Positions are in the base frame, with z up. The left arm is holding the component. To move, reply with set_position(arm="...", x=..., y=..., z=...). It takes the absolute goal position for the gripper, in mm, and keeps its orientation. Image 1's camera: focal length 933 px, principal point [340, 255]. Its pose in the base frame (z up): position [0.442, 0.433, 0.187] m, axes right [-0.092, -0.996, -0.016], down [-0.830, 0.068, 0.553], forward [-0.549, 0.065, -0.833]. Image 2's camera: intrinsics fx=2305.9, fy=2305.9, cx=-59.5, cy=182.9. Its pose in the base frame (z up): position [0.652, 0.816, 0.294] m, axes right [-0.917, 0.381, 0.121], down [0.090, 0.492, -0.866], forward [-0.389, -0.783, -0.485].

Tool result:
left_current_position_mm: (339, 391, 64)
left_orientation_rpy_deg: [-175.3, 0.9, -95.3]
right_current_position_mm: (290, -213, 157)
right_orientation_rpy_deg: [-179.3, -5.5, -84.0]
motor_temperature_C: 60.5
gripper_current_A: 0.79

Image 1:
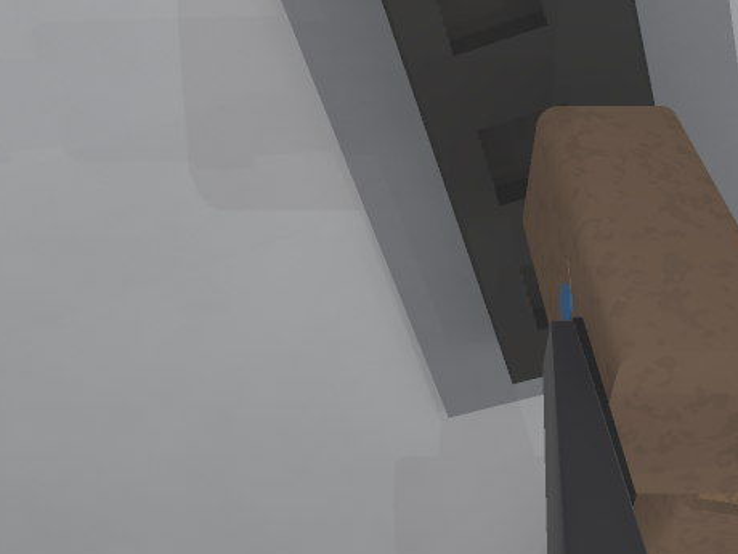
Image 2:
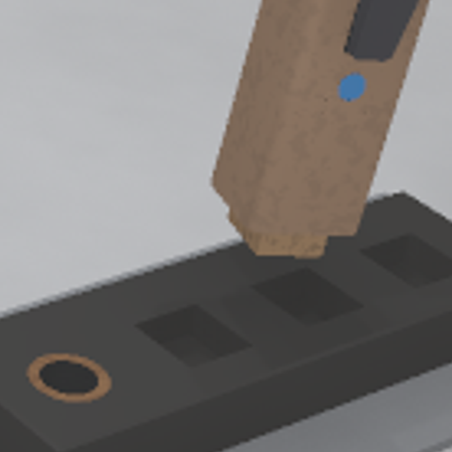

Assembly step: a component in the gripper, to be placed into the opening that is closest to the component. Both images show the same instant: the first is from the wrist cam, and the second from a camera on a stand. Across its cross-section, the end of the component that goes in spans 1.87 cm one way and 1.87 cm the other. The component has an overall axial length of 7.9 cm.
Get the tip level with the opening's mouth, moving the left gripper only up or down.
set_position(arm="left", x=339, y=391, z=52)
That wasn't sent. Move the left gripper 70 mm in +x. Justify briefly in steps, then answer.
Now at (339, 391, 64)
Move by (70, 0, 0)
x: 339 + 70 = 409
y: 391 + 0 = 391
z: 64 + 0 = 64
Answer: set_position(arm="left", x=409, y=391, z=64)
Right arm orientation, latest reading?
[-179.3, -5.5, -84.0]
